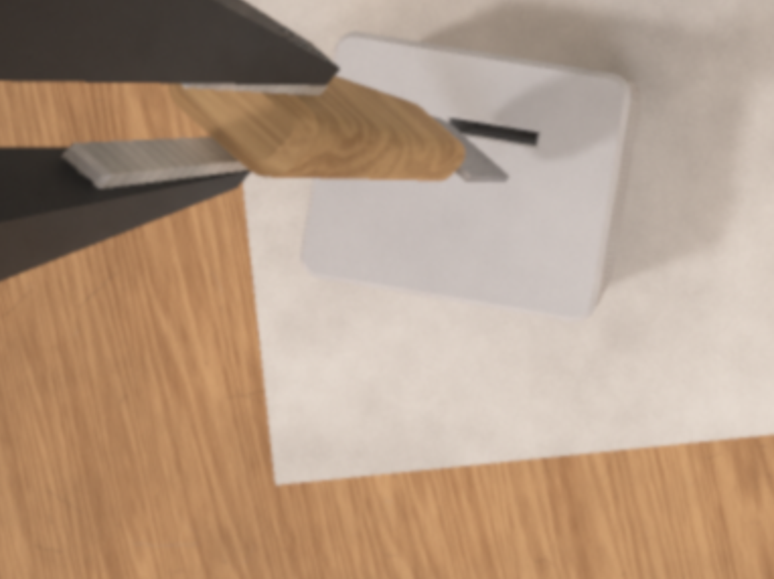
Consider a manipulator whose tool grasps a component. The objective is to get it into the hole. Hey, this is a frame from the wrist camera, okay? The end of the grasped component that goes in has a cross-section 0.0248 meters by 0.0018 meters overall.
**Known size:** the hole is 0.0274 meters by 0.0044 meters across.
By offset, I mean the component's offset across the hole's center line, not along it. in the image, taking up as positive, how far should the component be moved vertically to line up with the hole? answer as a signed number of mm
+5.8 mm
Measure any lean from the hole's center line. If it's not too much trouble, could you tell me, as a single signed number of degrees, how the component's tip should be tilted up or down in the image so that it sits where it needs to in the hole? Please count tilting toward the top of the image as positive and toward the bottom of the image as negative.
+5°
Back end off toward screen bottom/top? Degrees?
Toward screen top, 5°
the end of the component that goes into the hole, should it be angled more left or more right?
right
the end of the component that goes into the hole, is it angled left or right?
left
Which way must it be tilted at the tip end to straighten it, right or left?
right
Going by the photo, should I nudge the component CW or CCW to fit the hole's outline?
Nudge it 32° CCW.
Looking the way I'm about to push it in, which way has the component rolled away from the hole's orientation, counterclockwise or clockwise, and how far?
Clockwise, 32°.
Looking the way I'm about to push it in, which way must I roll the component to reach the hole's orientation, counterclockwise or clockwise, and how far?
Counterclockwise, 32°.
